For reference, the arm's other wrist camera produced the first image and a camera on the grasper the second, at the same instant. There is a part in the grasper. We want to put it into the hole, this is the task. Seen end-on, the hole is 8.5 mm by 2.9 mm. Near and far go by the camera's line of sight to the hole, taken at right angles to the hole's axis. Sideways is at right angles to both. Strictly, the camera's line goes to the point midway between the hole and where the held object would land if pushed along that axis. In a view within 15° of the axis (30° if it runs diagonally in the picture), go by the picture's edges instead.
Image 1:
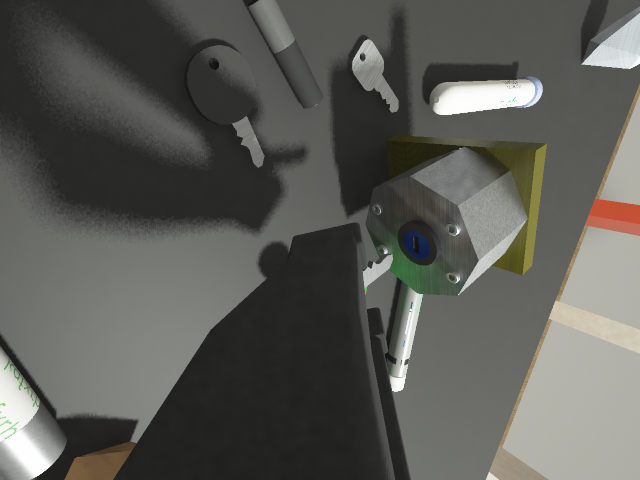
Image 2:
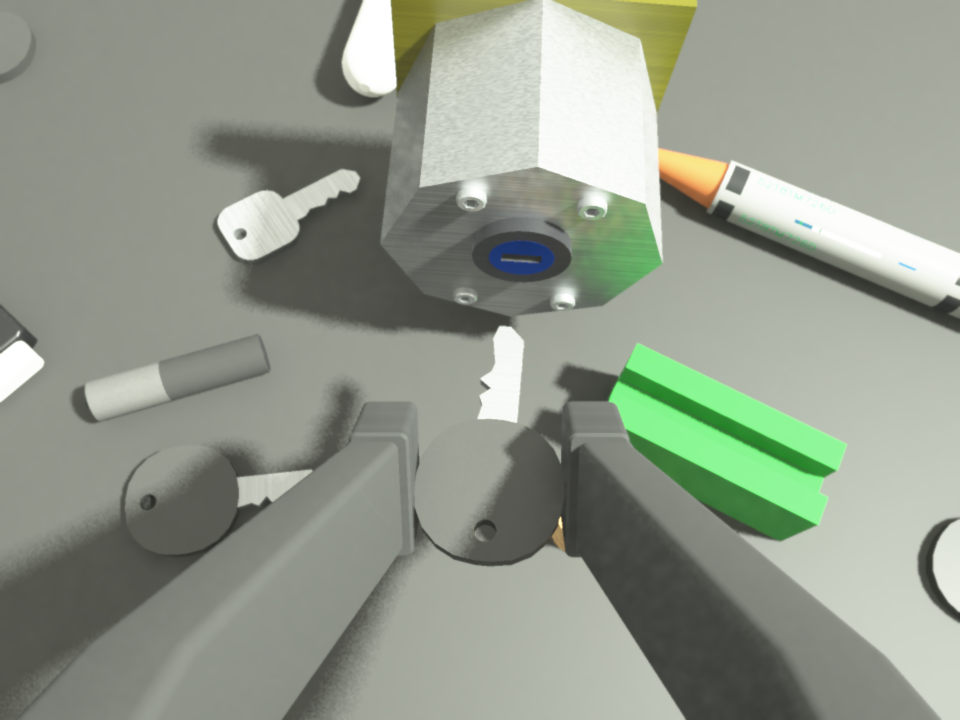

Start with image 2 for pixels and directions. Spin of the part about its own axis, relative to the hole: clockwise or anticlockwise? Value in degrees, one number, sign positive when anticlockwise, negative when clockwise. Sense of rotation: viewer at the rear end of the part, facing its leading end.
4

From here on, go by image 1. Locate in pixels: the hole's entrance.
[416, 244]

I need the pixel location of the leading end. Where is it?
[390, 256]

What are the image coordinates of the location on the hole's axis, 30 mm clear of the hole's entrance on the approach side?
[369, 277]

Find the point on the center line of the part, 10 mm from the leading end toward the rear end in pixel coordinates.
[375, 267]

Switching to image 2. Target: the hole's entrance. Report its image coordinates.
[521, 258]

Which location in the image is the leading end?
[505, 329]

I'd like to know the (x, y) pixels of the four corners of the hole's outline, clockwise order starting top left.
[502, 253], [542, 256], [540, 263], [501, 260]

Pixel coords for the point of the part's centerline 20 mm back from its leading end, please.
[496, 418]

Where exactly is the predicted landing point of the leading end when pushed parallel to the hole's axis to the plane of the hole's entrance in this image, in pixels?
[508, 257]

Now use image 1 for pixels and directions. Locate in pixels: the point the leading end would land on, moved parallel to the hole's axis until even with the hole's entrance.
[415, 239]

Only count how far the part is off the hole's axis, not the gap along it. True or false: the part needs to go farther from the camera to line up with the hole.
True

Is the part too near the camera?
Yes
